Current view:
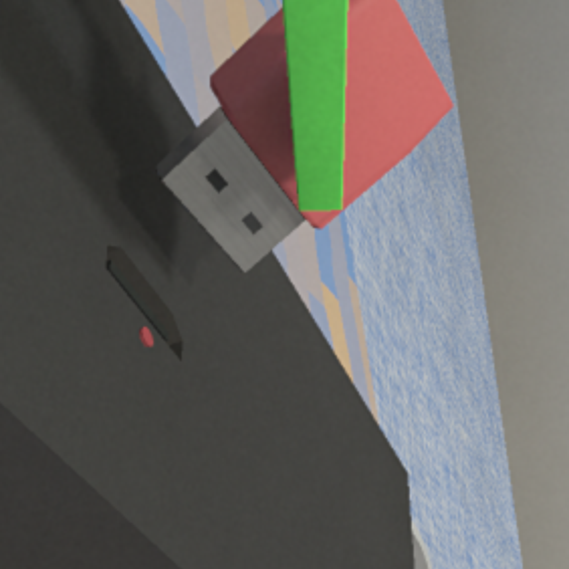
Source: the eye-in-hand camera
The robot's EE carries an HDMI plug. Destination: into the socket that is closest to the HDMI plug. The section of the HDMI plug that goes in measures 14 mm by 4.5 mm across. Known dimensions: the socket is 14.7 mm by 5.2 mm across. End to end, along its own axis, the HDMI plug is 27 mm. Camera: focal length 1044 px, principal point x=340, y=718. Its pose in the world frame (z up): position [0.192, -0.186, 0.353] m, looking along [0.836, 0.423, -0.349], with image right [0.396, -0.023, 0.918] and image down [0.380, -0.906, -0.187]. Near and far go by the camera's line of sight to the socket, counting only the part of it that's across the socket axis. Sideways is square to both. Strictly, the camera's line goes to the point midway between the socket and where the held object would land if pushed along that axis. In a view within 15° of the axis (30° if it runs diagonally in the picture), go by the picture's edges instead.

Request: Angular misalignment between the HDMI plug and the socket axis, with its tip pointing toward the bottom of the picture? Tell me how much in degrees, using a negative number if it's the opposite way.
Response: 18

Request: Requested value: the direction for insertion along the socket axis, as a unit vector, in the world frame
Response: [0.00, 0.00, -1.00]

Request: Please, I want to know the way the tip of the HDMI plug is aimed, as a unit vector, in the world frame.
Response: [0.14, -0.34, -0.93]
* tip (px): x=198, y=219
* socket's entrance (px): x=146, y=299
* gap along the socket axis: 0.77 cm

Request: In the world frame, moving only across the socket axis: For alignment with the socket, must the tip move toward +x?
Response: yes

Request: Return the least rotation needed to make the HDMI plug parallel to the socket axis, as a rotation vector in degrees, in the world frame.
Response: [20, 8, 0]
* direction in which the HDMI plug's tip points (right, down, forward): [-0.79, 0.54, 0.29]

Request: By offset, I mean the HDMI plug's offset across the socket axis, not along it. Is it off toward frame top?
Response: Yes
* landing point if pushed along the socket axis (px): x=136, y=244

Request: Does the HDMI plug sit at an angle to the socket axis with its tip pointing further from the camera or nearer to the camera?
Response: nearer

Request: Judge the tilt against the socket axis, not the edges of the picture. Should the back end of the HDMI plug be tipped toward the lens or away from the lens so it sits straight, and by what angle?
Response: Toward the lens, 12°

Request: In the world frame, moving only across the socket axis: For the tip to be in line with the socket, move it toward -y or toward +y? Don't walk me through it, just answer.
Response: -y
